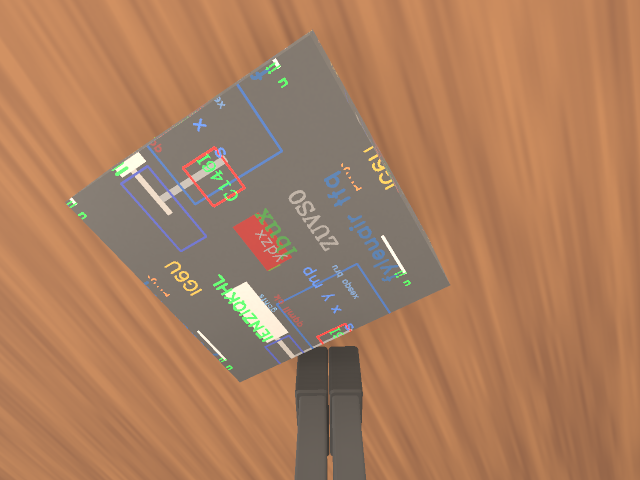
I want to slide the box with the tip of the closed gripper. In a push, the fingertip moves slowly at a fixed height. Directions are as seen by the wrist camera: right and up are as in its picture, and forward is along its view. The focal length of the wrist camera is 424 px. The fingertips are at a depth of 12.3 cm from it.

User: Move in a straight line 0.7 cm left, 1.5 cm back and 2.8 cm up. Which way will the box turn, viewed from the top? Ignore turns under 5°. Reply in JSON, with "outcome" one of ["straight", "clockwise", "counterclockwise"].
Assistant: {"outcome": "straight"}
